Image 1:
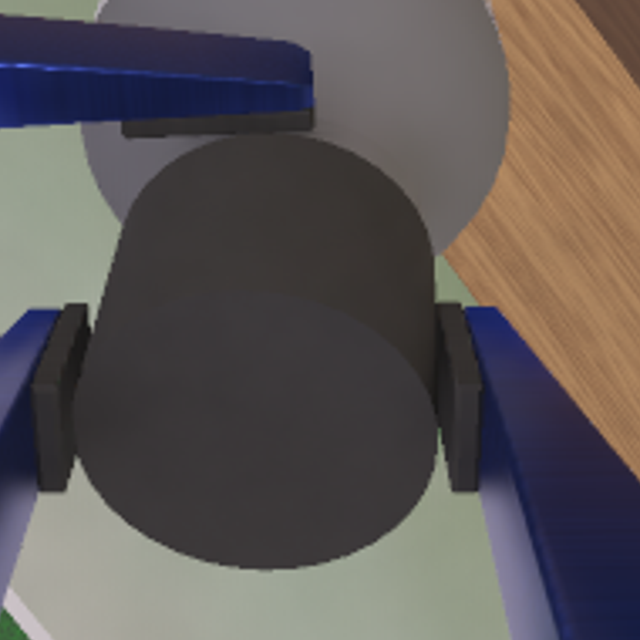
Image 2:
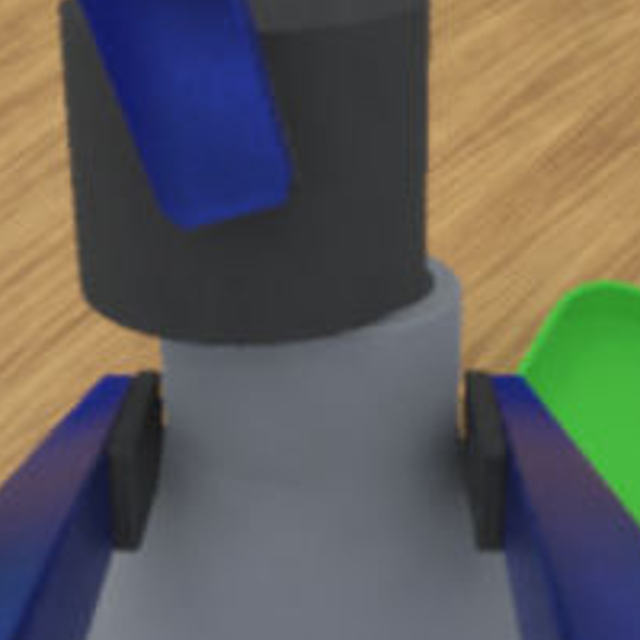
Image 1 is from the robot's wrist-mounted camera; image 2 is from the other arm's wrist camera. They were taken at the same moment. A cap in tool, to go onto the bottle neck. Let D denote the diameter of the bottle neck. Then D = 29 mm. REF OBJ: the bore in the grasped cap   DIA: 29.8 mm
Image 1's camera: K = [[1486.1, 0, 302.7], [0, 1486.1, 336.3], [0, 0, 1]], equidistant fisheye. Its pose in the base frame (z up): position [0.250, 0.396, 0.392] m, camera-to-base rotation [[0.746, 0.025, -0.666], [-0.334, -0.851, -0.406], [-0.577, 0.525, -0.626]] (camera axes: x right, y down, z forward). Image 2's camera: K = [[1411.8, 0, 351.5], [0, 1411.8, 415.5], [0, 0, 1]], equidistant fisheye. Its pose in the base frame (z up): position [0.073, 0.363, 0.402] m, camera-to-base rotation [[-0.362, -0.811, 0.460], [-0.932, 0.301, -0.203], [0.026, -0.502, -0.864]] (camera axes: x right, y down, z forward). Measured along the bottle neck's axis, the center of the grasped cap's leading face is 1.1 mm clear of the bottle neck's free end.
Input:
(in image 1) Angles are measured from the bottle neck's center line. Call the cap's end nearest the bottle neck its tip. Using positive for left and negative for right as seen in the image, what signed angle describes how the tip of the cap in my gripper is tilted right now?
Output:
-3°
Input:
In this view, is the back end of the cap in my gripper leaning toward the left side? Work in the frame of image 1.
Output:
Yes
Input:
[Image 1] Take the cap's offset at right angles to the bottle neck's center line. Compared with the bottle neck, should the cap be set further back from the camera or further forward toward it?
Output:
Further back
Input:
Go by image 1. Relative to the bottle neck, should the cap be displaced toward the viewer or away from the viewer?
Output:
Away from the viewer
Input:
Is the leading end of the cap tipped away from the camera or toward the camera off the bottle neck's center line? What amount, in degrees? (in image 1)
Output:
0°
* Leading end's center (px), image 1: (275, 270)
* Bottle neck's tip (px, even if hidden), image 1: (293, 306)
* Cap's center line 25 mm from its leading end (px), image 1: (254, 430)
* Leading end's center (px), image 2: (252, 274)
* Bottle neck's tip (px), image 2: (310, 279)
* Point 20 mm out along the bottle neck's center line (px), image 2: (308, 71)
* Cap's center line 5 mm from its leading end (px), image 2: (251, 224)
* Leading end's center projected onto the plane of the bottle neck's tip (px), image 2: (253, 285)
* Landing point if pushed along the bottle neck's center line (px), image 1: (275, 264)
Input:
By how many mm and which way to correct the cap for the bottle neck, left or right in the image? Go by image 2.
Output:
5.4 mm right
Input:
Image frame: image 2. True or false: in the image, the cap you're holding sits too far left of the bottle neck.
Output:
True
